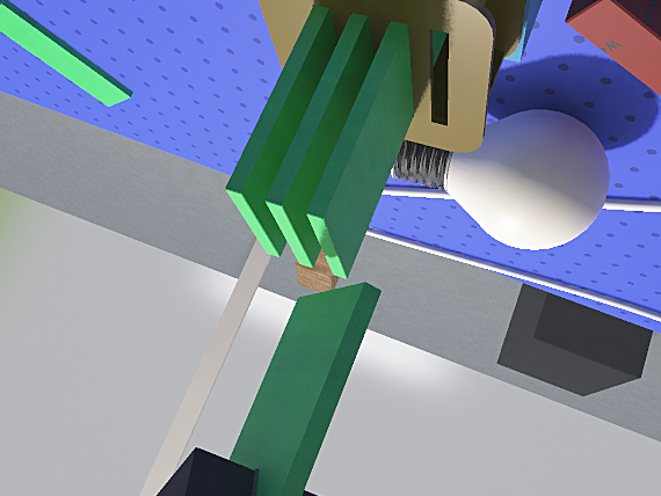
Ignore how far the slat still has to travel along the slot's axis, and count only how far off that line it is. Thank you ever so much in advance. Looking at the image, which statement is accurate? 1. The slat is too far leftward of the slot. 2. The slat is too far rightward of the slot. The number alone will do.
1
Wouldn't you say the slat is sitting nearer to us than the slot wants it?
Yes
